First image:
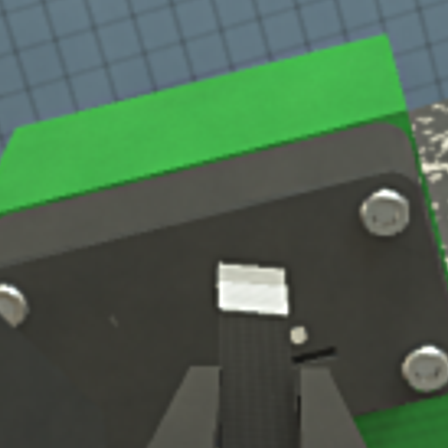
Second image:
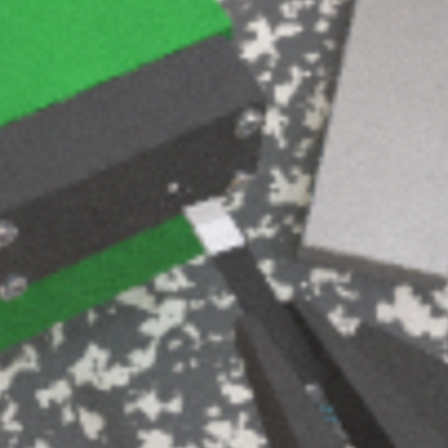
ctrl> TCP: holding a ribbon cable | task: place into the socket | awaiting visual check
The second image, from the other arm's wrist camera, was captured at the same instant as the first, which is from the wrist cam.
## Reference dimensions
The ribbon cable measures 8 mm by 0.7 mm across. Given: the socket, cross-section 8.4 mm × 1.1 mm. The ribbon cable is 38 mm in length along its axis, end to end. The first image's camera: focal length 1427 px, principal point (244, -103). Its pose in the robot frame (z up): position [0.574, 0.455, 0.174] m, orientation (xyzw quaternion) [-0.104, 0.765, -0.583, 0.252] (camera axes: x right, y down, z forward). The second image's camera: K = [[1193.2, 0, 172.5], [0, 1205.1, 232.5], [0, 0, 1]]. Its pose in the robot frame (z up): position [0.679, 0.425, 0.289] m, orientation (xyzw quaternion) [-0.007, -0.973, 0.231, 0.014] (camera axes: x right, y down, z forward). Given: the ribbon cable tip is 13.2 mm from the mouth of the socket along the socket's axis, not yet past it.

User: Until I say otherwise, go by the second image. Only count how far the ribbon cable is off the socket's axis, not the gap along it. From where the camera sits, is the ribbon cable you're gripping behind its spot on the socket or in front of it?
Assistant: In front
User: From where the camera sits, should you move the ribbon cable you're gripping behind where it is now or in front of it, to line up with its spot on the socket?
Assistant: Behind
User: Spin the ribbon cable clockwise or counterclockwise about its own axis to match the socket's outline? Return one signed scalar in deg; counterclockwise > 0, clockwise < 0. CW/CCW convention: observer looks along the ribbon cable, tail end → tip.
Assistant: 21.7
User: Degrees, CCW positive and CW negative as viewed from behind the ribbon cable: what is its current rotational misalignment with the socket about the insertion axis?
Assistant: -21.7°
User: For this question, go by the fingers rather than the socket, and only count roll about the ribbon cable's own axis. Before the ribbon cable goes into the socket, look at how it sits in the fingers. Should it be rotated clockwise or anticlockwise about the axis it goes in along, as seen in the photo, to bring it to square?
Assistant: It should be rotated anticlockwise.
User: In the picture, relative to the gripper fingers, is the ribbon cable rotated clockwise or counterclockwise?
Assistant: It's rotated clockwise.
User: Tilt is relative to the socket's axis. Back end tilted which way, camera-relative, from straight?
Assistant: Away from the camera.
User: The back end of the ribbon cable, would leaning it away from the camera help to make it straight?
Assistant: No
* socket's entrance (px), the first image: (305, 359)
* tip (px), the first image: (250, 269)
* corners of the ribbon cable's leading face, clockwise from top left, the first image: (218, 263), (283, 269), (283, 274), (218, 269)
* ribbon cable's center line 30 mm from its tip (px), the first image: (258, 420)
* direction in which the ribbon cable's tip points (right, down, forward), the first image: [-0.02, -0.26, 0.97]
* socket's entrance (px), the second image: (172, 197)
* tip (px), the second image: (200, 204)
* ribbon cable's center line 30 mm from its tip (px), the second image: (285, 343)
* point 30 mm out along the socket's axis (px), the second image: (244, 320)
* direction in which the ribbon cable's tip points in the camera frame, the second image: [-0.49, -0.81, 0.32]
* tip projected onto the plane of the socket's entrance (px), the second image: (166, 148)
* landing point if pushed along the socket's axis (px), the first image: (252, 223)
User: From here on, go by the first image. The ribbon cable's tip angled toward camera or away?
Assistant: toward
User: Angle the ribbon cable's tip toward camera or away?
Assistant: away
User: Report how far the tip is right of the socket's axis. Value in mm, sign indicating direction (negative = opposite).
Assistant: -6.8
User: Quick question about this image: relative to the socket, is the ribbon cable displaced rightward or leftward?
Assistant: It's displaced leftward.
